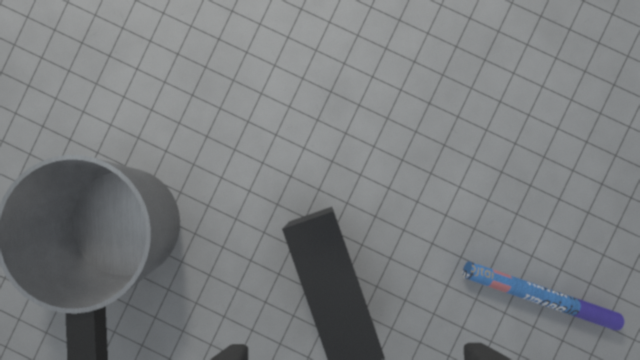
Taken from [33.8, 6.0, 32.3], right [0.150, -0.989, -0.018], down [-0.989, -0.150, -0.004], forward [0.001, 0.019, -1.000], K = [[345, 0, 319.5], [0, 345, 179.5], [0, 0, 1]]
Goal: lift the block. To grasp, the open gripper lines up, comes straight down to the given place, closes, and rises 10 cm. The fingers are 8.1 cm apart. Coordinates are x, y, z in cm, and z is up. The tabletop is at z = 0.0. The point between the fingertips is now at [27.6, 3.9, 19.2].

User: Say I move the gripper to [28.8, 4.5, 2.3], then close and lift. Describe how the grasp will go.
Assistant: It's held firmly, and lifts cleanly.

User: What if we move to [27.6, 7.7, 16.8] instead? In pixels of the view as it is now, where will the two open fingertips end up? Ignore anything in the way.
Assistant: [178, 313] and [358, 312]

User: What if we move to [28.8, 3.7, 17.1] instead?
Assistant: [268, 305] and [454, 303]
